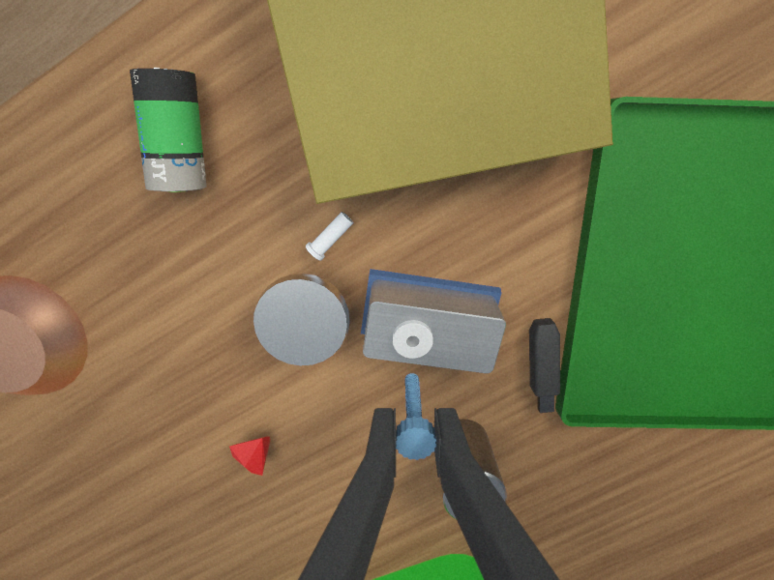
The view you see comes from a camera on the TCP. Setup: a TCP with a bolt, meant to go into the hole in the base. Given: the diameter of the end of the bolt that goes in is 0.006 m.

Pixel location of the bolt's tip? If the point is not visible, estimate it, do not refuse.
(411, 378)
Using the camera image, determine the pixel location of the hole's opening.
(412, 341)
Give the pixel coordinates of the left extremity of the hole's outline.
(406, 341)
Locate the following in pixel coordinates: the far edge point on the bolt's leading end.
(412, 384)
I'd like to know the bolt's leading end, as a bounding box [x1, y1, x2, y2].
[405, 373, 418, 384]
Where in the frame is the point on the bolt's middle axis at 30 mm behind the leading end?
(414, 426)
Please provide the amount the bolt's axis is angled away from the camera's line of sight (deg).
35°
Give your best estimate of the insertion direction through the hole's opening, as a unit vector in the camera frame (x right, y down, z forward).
[0.00, -0.40, 0.92]
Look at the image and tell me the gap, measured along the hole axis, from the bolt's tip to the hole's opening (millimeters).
29 mm
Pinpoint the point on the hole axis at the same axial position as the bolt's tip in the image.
(415, 376)
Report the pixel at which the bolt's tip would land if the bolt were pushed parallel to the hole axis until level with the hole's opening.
(409, 343)
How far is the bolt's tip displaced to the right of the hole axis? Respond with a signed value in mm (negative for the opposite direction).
-2
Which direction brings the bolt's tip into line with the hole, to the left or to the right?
Right
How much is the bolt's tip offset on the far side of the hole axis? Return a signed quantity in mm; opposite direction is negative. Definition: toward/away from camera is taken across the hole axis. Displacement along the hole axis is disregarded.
1
